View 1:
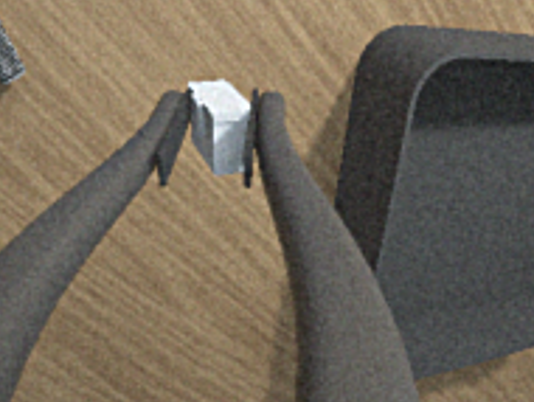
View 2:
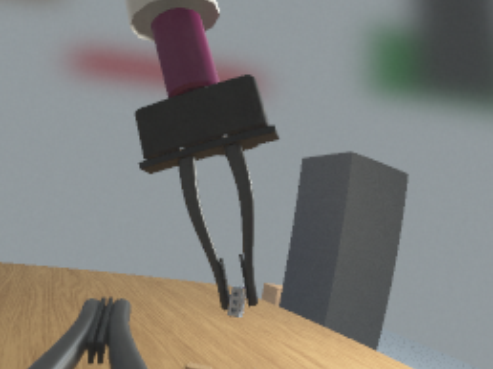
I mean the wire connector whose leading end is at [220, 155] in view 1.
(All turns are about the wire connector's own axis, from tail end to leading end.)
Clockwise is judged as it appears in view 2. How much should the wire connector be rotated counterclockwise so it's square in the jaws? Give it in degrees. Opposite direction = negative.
21
